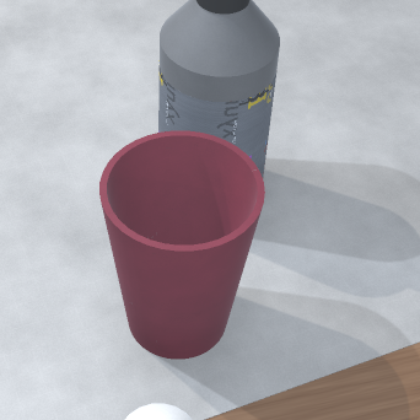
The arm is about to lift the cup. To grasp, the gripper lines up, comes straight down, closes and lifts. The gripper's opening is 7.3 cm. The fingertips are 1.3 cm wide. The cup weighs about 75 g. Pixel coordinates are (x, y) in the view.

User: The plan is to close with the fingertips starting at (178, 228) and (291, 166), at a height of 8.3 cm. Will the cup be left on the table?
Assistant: No
